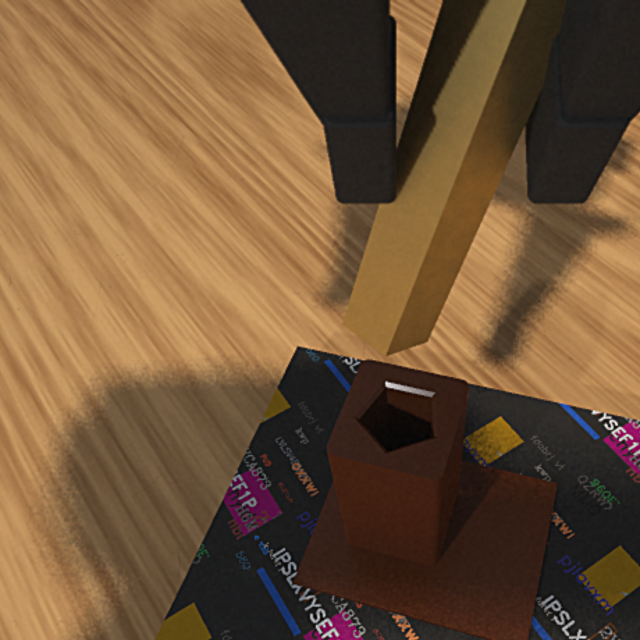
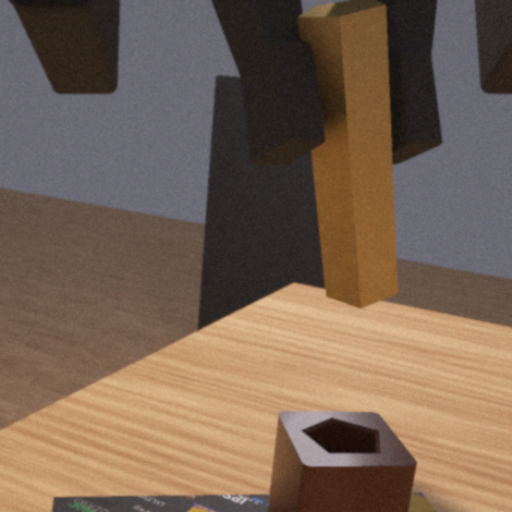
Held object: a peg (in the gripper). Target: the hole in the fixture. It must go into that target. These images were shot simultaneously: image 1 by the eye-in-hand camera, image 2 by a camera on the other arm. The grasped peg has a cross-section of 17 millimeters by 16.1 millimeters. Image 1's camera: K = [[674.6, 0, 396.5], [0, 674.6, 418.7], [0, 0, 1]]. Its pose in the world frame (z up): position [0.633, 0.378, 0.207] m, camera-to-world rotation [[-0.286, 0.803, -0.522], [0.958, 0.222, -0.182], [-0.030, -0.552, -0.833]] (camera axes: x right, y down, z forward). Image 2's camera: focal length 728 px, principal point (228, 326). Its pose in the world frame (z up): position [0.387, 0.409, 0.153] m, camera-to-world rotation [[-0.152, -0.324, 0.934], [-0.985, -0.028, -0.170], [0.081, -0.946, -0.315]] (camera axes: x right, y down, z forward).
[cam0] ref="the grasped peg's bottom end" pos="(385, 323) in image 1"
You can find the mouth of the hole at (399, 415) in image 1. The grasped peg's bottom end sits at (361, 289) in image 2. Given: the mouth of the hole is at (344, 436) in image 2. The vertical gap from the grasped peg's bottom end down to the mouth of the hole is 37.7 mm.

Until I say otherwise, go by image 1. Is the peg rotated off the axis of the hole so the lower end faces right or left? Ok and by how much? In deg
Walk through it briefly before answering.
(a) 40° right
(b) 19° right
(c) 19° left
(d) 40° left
Lower end at (385, 323)
50 mm back along its center line: (482, 65)
If it were straight, that would be at (368, 70)
The difference has a component of 116.7 px right
At about 7.36 px/mm, that's 116.7 / 7.36 = 15.9 mm
Its upper end leans asin(15.9 / 50) = 19° that way, so its lower end points left
Answer: c
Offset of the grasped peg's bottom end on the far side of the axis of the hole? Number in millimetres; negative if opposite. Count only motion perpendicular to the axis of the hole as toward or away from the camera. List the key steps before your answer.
Image 1: lower end at (385, 323), hole at (399, 415)
Image 2: lower end at (361, 289), hole at (344, 436)
Let g be the gap along the axis, d the offset away from image 1's camera, and s the offset to the right in image 1
s ≈ -2.0 mm
In image 1 it looks 17.9 mm out along the axis: 0.56 g + 0.83 d + 0.01 s = 17.9
In image 2 it looks 35.7 mm out along the axis: 0.9 g - 0.33 d - 0.28 s = 35.7
Solving: g = 37.6 mm, d = -3.8 mm
Answer: -3.8
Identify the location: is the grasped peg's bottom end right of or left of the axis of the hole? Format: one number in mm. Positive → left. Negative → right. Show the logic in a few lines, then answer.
Lower end at (385, 323), hole at (399, 415)
Gap along the axis ≈ 37.7 mm
Pushed straight in, it lands at (392, 428)
Its miss has a component of 8.1 px left
Scale that way ≈ 4.13 px/mm
Offset = 8.1 / 4.13 = 2.0 mm
Answer: 2.0
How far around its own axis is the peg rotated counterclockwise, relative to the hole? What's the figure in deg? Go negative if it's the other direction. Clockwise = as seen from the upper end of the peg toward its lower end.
17
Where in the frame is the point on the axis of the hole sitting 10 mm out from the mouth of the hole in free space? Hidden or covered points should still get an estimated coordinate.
(398, 391)
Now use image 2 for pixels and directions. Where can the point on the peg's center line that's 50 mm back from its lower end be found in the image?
(346, 80)
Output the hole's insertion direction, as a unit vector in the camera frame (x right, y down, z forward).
[-0.08, 0.95, 0.32]
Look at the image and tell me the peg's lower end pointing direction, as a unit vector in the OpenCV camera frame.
[0.16, 0.84, 0.52]
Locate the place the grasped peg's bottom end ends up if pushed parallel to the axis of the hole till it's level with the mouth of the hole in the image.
(341, 429)
